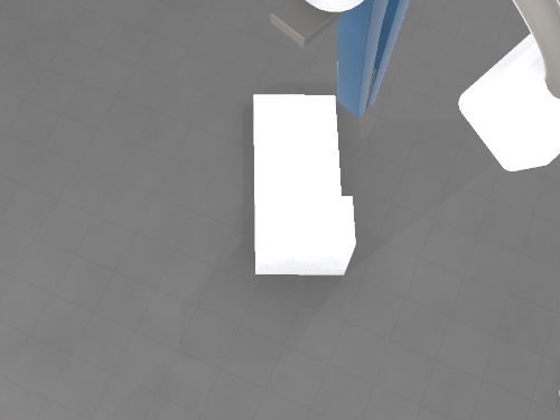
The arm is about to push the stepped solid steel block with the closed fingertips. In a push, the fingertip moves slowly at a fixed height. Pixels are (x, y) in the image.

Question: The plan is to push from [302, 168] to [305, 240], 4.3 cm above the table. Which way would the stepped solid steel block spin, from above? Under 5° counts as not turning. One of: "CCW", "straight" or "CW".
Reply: straight
